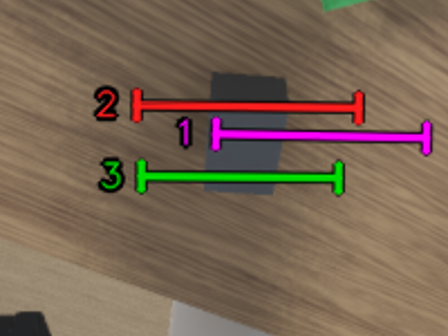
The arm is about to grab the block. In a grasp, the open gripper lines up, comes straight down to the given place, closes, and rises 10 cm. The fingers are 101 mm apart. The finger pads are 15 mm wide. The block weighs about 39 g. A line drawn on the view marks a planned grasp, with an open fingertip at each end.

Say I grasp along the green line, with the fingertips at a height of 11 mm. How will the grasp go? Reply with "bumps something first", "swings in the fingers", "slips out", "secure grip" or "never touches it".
secure grip
